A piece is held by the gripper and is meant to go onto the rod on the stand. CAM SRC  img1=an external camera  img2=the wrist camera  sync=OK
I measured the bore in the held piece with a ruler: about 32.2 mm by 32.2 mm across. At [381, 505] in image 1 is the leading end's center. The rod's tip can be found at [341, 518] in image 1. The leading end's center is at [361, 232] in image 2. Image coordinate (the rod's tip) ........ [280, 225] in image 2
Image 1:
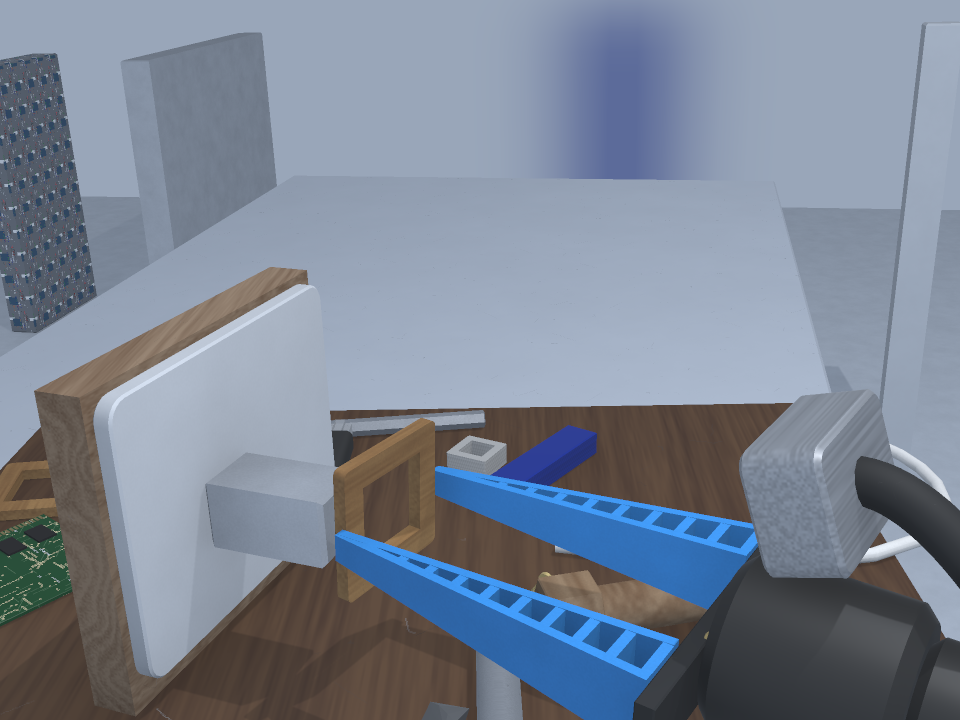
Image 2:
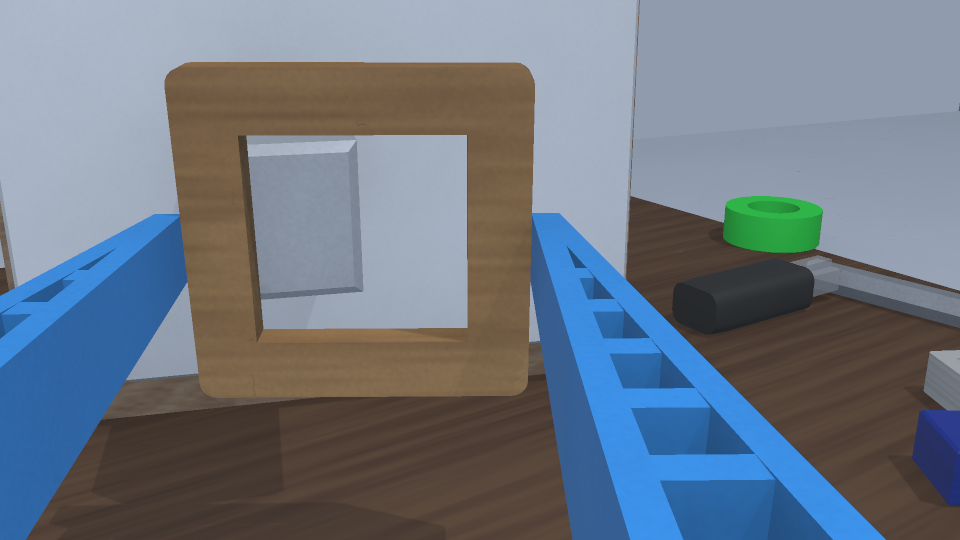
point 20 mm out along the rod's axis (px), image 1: [392, 527]
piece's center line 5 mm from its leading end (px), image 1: [392, 509]
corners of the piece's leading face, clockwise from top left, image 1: [332, 470], [423, 415], [424, 535], [337, 600]
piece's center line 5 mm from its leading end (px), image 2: [357, 243]
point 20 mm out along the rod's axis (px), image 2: [284, 262]
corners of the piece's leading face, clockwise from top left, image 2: [173, 61], [532, 61], [525, 380], [209, 382]
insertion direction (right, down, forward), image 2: [-0.23, -0.30, 0.93]
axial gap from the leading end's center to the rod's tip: 10.0 mm
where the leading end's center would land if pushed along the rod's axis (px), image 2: [354, 215]
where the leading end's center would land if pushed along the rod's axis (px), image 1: [356, 501]
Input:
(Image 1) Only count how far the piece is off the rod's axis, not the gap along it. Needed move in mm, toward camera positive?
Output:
9.5 mm
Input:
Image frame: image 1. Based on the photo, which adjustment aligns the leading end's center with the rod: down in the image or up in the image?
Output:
down
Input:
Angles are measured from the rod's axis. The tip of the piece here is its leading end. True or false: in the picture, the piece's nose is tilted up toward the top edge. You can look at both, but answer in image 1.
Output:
True
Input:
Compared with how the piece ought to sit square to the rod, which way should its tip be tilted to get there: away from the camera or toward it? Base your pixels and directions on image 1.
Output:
Toward it
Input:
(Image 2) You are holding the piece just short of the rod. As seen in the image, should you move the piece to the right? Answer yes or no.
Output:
No
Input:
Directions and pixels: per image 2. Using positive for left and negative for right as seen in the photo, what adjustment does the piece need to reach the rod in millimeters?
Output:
+11.7 mm
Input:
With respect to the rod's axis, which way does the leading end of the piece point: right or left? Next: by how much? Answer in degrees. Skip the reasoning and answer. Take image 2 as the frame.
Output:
12 degrees right
